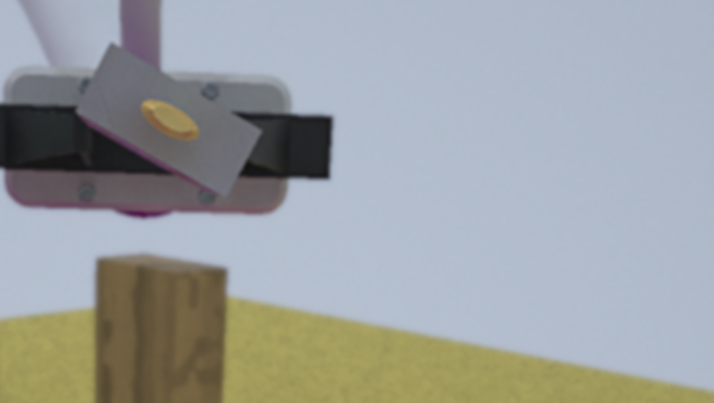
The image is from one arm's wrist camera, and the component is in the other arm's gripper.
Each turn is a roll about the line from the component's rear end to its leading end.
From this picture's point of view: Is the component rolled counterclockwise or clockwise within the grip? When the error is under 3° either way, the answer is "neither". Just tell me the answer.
clockwise
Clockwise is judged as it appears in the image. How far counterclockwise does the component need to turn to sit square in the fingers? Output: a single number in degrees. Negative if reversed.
27
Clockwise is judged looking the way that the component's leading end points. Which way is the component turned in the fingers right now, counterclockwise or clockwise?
counterclockwise
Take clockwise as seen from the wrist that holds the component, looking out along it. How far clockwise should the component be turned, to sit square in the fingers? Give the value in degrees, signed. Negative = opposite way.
27
